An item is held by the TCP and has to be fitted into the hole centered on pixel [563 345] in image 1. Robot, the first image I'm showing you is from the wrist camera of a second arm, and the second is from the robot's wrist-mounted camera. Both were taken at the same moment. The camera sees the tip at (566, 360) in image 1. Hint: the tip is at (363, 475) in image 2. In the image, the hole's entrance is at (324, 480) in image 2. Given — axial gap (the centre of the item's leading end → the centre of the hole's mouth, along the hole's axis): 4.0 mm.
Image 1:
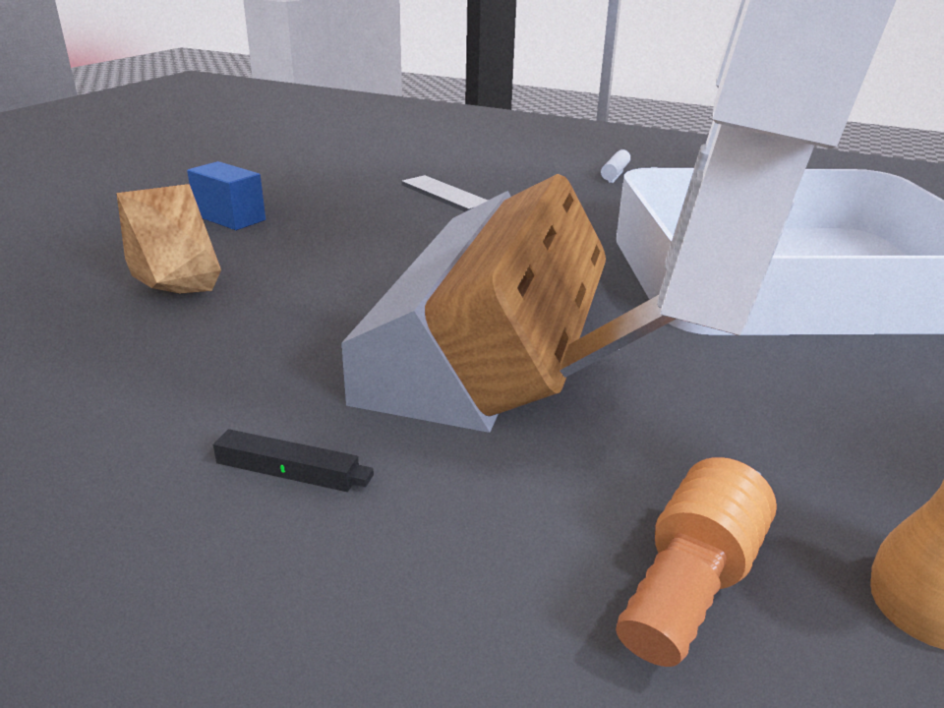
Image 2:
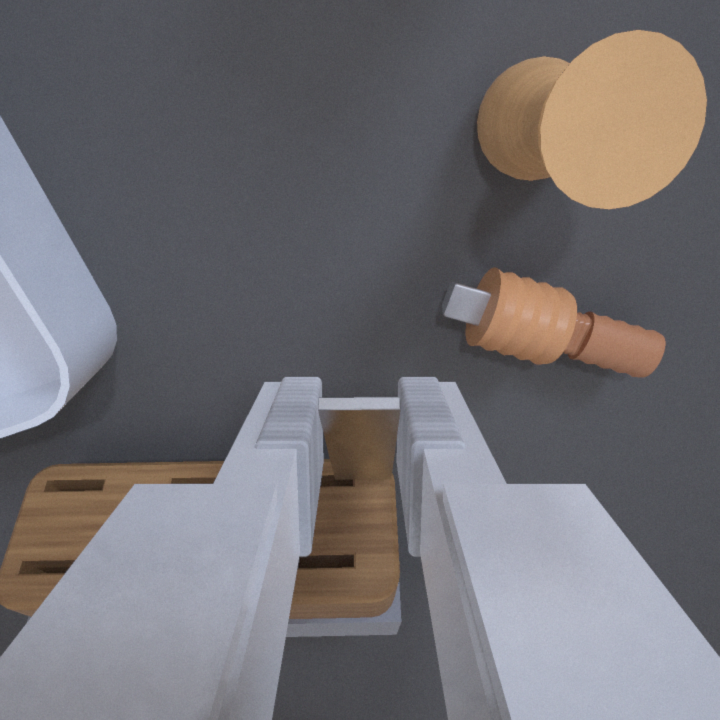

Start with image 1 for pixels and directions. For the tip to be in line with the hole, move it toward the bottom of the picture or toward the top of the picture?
Up
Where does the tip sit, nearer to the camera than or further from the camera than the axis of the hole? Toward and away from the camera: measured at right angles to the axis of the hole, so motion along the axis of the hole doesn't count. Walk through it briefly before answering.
Image 1: tip at (566, 360), hole at (563, 345)
Image 2: tip at (363, 475), hole at (324, 480)
Let g be the gap along the axis, d the offset away from image 1's camera, and s the offset downward in image 1
s ≈ 5.5 mm
In image 1 it looks -0.8 mm out along the axis: 0.93 g + 0.36 d = -0.8
In image 2 it looks 13.8 mm across the axis (right is positive): -0.85 d + 0.53 s = 13.8
Solving: g = 4.1 mm, d = -12.8 mm
Answer: Nearer
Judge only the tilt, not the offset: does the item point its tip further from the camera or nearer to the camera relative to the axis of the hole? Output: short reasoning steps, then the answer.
If it were straight, the item would be seen about 69° from end-on
It's seen about 67° from end-on
Its rear end leans 69 - 67 = 2° nearer to the camera, so its tip points further from the camera
Answer: Further
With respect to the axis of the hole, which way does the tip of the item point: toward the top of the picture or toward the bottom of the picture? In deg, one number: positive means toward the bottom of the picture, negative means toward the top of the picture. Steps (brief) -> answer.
Tip at (566, 360)
30 mm back along its center line: (639, 321)
If it were straight, that would be at (645, 331)
The difference has a component of 12.0 px toward the top of the picture
At about 3.0 px/mm, that's 12.0 / 3.0 = 4.0 mm
Its rear end leans asin(4.0 / 30) = 8° that way, so its tip points toward the bottom of the picture
Answer: 8
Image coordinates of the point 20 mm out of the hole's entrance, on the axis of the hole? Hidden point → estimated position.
(612, 327)
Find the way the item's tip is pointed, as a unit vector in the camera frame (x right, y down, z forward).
[-0.76, 0.44, 0.48]
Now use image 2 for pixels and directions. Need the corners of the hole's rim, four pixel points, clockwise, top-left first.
(295, 475), (353, 474), (353, 485), (295, 486)
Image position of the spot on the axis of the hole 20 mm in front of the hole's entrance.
(320, 457)
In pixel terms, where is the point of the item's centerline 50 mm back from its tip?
(360, 429)
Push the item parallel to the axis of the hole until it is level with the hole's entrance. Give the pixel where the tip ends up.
(363, 479)
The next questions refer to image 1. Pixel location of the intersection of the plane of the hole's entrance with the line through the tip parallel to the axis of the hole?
(556, 364)
